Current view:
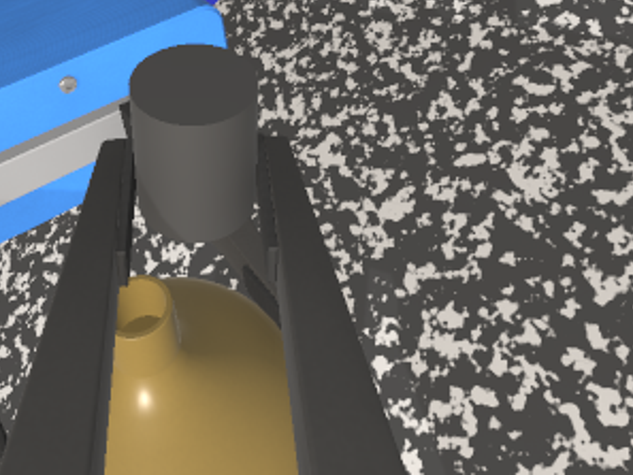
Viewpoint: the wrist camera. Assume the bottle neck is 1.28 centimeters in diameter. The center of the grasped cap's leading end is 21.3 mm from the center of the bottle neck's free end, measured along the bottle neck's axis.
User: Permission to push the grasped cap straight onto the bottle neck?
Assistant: No. Swing the grasped cap's rear end 6 deg left, pivoting on its leading end. Move the grasped cap 13 mm left and 1 mm to the near side. Then slide it straight on.
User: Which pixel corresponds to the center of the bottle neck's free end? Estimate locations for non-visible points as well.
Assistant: (136, 305)
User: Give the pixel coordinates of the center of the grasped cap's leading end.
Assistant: (196, 196)
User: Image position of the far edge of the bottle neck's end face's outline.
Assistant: (131, 275)
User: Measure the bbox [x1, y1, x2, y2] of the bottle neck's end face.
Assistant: [99, 273, 172, 339]
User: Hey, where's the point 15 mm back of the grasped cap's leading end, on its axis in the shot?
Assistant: (194, 125)
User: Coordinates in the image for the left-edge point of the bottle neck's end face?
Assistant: (99, 315)
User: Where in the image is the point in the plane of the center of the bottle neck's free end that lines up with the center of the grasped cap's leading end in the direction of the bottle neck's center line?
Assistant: (210, 282)
